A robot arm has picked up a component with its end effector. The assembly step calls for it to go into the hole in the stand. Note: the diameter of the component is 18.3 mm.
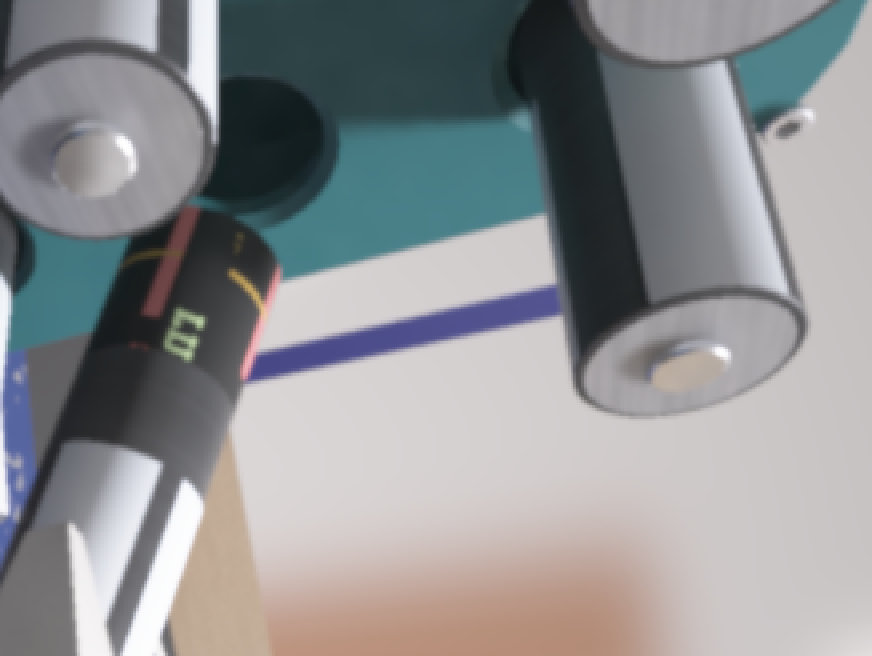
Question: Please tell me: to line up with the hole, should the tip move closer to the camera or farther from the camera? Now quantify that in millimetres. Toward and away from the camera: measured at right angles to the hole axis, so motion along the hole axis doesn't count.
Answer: 2.1 mm farther
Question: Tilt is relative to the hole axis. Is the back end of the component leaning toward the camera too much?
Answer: No
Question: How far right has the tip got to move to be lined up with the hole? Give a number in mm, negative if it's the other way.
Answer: 3.9
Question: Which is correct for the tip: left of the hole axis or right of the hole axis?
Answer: left
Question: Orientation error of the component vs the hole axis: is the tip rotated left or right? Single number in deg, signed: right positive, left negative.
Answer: 17
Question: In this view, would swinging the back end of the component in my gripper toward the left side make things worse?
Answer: Yes
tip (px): (203, 260)
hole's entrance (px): (236, 161)
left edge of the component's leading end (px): (129, 248)
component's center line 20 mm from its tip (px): (150, 404)
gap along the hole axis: 17.8 mm
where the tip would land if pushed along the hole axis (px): (205, 150)
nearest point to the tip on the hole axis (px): (237, 271)
